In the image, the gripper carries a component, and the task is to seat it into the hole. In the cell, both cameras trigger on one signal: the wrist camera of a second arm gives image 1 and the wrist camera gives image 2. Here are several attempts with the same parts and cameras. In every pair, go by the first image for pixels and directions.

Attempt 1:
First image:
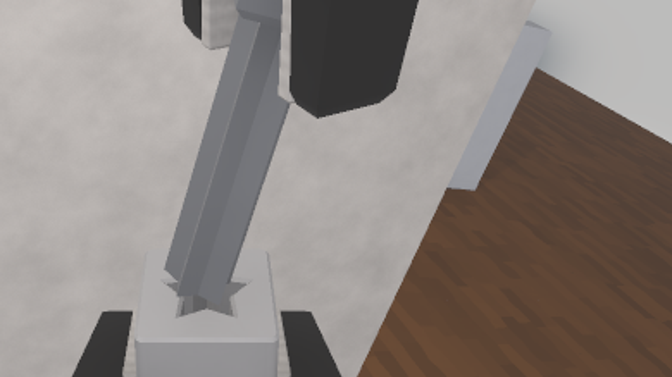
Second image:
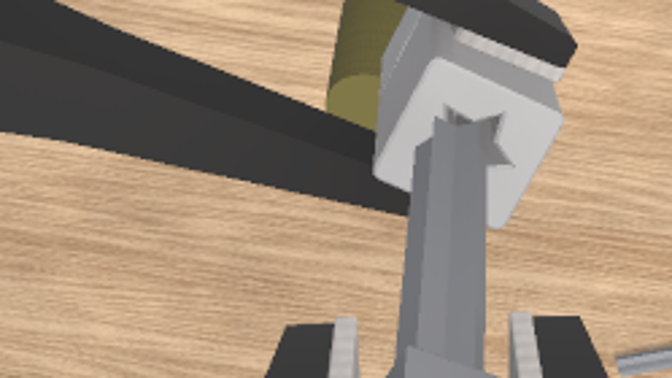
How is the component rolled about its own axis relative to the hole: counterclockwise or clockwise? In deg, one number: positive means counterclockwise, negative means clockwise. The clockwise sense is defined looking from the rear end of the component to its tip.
1
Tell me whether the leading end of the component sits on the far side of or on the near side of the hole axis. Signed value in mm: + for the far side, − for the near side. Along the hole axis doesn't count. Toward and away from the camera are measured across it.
-3
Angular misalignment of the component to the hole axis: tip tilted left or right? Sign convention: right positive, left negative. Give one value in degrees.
-15
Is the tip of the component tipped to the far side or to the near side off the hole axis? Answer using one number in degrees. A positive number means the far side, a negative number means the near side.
-3

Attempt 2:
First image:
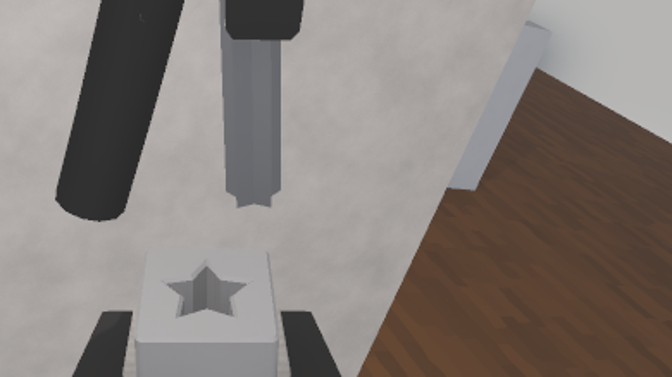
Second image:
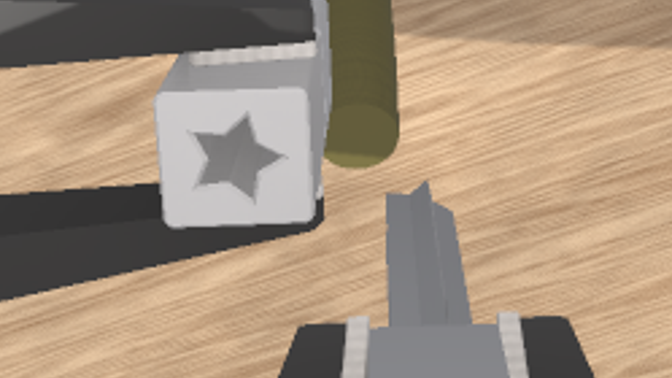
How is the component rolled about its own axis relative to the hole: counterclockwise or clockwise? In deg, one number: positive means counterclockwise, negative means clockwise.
-2
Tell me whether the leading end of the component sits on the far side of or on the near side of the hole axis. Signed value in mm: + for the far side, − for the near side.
21
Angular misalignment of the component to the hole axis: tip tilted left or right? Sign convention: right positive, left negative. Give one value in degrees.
2
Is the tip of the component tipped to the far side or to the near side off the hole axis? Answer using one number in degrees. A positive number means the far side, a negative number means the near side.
-1

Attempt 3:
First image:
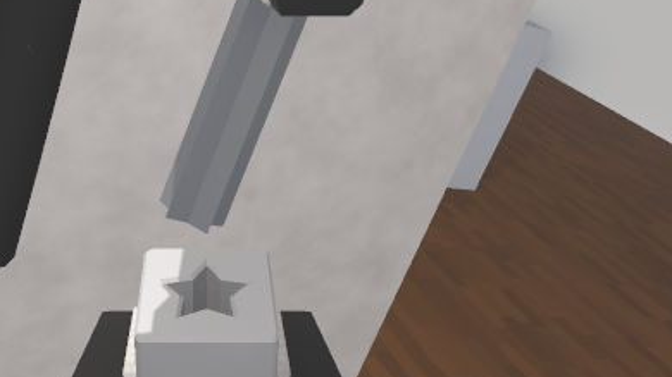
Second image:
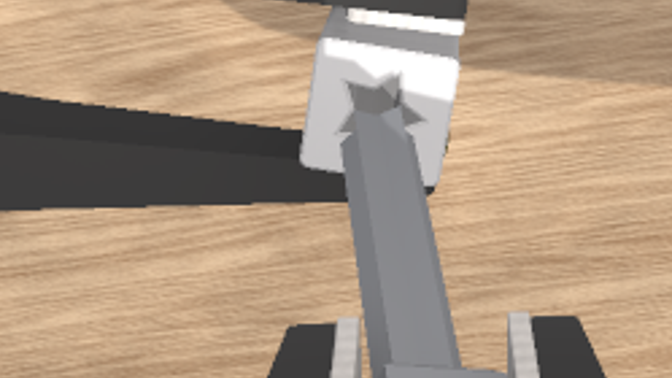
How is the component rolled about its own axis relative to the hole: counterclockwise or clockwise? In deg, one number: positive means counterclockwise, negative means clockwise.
-9
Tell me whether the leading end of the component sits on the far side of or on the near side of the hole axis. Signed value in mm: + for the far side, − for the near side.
0
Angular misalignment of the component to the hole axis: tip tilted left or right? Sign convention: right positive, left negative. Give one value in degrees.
-21
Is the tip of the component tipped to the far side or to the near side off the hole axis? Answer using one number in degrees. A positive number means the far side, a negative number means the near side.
-14

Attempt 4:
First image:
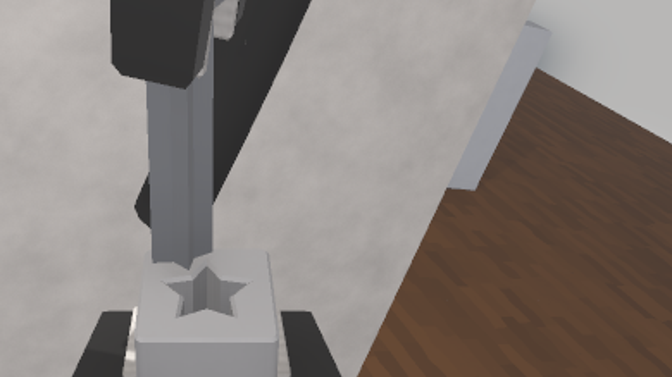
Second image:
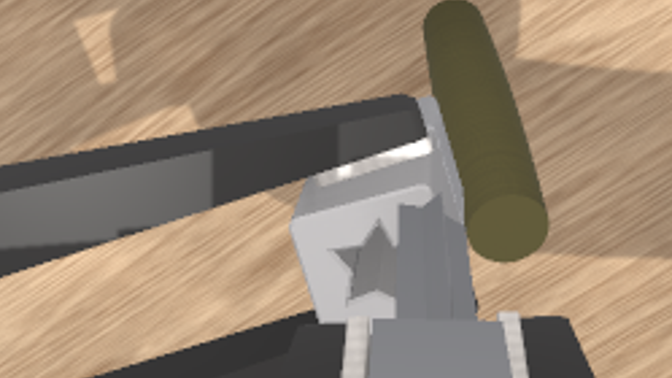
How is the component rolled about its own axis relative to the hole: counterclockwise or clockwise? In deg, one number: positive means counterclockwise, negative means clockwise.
-18
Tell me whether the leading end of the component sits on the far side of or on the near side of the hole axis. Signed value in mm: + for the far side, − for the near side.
7
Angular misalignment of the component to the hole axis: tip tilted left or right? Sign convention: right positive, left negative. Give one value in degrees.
0
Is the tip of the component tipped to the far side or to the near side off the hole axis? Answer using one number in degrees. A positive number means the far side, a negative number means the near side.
-3

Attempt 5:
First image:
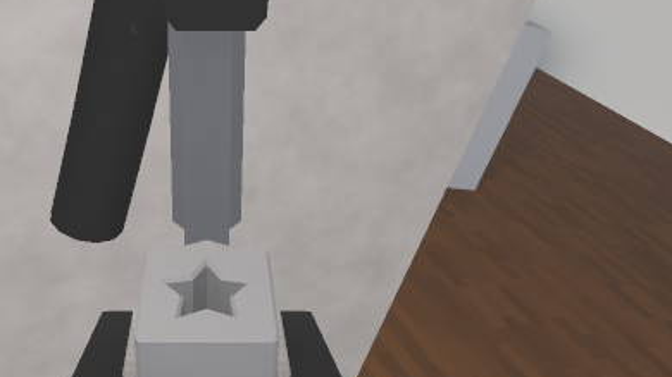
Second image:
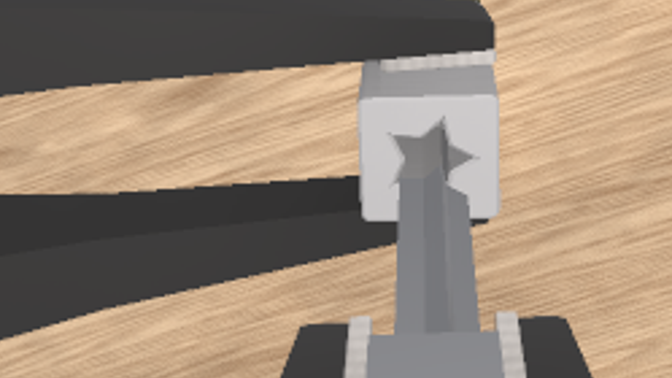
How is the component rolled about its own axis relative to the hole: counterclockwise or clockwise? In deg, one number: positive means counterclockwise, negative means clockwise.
0
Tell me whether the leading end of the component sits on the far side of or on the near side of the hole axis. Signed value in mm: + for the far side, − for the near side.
0
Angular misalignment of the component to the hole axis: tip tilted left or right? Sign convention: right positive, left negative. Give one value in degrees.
0
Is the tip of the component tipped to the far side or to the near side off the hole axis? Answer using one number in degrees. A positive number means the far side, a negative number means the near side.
0
